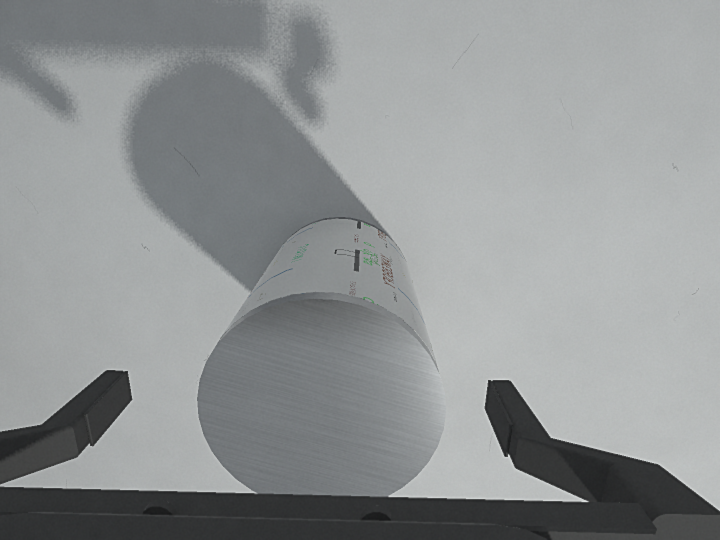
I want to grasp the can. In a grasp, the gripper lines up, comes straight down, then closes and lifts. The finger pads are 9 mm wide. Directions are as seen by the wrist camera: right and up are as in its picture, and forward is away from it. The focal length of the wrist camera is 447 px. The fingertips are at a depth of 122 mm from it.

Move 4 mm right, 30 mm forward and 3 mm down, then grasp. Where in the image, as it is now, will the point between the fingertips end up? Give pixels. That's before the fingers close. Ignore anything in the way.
(330, 374)

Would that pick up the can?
Yes.
